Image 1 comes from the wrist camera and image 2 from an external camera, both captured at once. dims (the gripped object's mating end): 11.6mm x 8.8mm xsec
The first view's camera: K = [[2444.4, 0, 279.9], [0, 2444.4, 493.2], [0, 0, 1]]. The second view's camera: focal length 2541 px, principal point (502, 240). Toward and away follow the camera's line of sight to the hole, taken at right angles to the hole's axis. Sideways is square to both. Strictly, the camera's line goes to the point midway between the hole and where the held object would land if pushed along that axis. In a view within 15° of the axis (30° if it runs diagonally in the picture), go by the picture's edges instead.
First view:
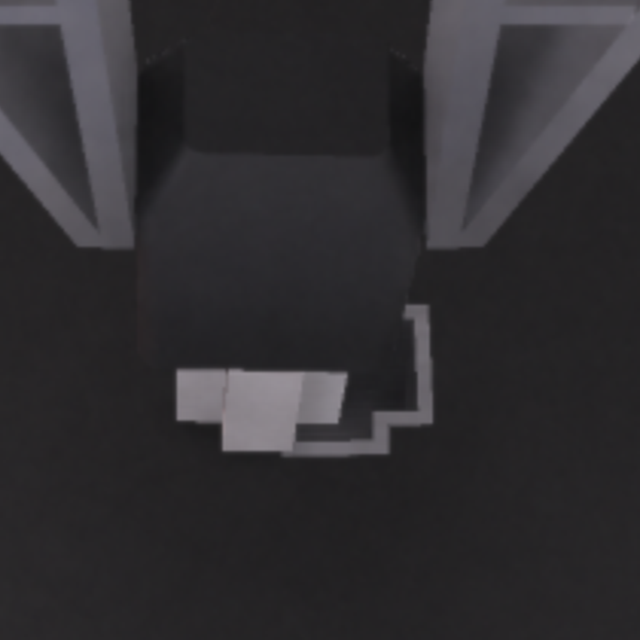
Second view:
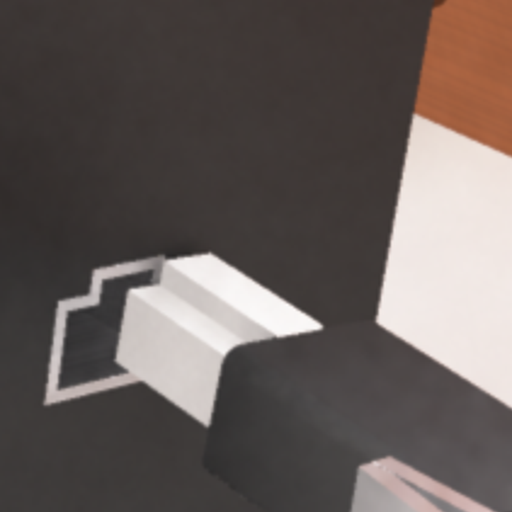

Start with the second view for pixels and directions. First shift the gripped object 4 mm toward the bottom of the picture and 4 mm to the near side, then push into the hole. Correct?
No. Swing the gripped object's rear end 3° toward the top of the picture, pivoting on its leading end. Then make that move, and push it straight in.
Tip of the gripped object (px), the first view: (257, 381)
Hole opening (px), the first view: (332, 366)
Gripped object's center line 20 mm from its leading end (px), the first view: (269, 263)
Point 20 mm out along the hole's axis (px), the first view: (338, 255)
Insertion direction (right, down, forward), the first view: [0.00, 0.31, 0.95]
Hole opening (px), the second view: (119, 337)
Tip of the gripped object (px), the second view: (174, 315)
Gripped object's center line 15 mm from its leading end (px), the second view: (287, 391)
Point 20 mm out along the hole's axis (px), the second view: (281, 435)
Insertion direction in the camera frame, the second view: [-0.73, -0.36, 0.58]
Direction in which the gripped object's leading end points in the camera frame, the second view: [-0.69, -0.40, 0.60]
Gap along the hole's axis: 1 mm
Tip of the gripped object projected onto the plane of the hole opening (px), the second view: (170, 312)
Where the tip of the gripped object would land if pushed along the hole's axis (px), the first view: (257, 383)
